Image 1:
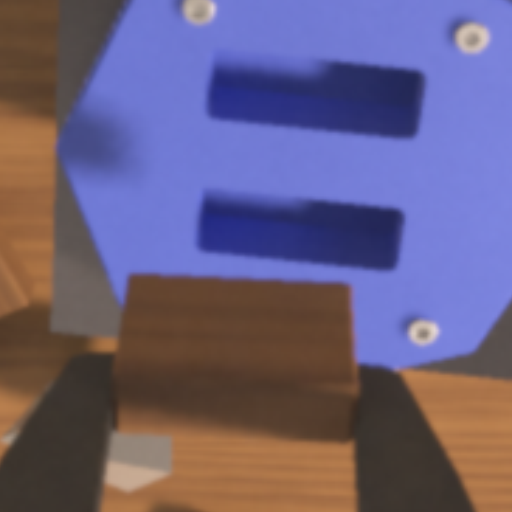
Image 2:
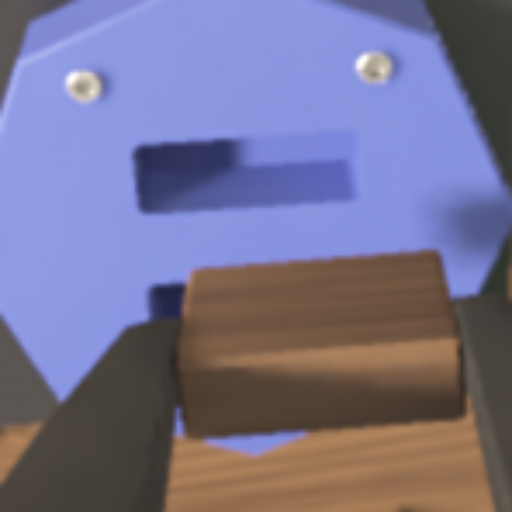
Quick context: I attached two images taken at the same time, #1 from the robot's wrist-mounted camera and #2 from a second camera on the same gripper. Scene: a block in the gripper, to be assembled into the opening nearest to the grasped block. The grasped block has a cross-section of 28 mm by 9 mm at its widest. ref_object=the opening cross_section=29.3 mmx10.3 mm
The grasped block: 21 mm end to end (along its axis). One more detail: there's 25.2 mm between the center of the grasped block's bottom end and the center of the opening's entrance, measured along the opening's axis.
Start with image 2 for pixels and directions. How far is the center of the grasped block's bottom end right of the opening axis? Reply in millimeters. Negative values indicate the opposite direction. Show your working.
Leading end at (317, 292), opening at (248, 173)
Gap along the axis ≈ 25.2 mm
Pushed straight in, it lands at (303, 183)
Its miss has a component of 52.7 px right
Scale that way ≈ 7.79 px/mm
Offset = 52.7 / 7.79 = 6.8 mm
Answer: 6.8
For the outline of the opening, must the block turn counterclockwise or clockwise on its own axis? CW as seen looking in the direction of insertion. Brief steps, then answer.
Across its leading end, its midline runs from (199, 301) to (436, 282)
Matched to the opening, that would run from (198, 297) to (436, 286)
So it's rolled about 2° counterclockwise
Answer: Clockwise
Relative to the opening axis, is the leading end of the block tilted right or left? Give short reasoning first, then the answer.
Leading end at (317, 292)
20 mm back along its center line: (321, 388)
If it were straight, that would be at (333, 405)
The difference has a component of 10.0 px left
At about 10.24 px/mm, that's 10.0 / 10.24 = 1.0 mm
Its tail end leans asin(1.0 / 20) = 3° that way, so its leading end points right
Answer: Right
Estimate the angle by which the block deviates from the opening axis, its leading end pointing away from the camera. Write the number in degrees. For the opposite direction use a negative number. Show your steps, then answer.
If it were straight, the block would be seen about 33° from end-on
It's seen about 27° from end-on
Its tail end leans 33 - 27 = 6° toward the camera, so its leading end points away from the camera
Answer: 6
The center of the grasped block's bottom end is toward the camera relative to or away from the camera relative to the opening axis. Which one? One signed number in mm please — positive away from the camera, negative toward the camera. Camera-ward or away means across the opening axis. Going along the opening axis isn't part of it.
2.3
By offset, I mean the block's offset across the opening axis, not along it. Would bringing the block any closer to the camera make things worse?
No
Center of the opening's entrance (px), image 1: (298, 230)
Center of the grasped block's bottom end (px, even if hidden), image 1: (238, 303)
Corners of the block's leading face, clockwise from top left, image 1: (133, 273), (346, 283), (341, 331), (133, 322)
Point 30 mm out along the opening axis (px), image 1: (289, 343)
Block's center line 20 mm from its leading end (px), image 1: (234, 406)
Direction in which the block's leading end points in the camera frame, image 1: [0.02, -0.57, 0.82]
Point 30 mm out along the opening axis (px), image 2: (256, 305)
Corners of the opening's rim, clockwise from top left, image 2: (130, 144), (361, 129), (363, 200), (138, 215)
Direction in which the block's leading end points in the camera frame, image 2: [0.00, -0.29, 0.96]
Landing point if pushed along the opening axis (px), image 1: (251, 212)
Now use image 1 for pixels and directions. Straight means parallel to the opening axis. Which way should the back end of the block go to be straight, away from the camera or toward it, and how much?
Toward the camera, 6 degrees.
